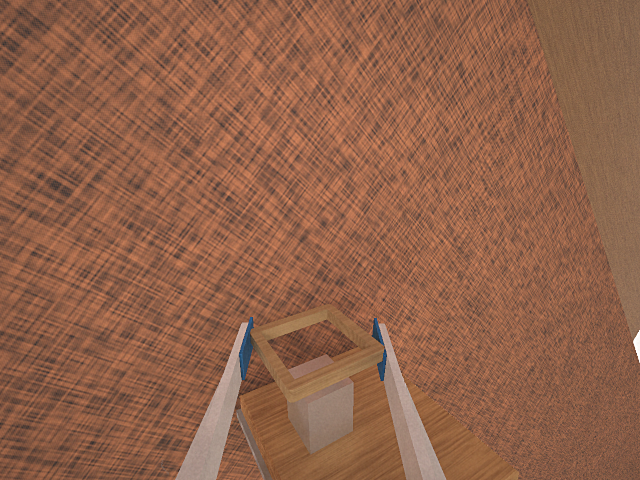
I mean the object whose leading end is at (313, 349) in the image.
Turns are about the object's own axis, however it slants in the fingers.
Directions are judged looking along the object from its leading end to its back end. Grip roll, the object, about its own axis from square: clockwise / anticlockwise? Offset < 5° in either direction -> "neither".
clockwise

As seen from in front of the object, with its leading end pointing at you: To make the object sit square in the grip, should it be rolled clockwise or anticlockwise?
anticlockwise

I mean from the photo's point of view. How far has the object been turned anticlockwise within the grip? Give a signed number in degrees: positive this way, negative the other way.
30

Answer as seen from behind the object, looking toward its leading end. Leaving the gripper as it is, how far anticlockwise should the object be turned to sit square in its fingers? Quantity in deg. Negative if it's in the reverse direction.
-30
